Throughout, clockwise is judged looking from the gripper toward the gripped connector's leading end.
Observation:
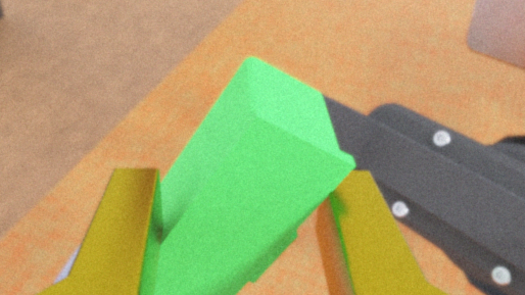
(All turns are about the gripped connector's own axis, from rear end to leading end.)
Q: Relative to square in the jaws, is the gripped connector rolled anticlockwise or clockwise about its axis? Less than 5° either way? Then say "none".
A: clockwise
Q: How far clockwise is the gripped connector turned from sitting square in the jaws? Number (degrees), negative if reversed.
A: 30
